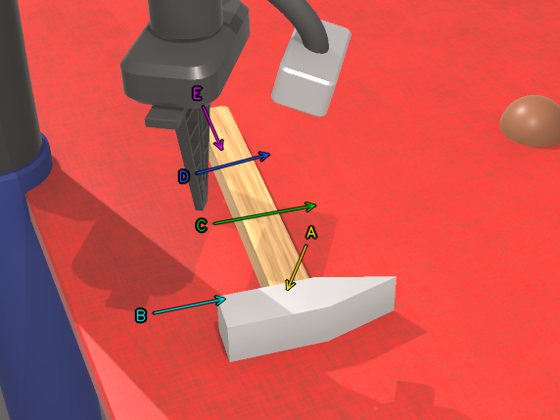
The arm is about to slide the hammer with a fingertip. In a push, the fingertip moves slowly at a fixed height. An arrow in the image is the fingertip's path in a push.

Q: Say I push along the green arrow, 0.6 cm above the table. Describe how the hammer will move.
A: It slides, and turns clockwise by about 30° (seen from above).
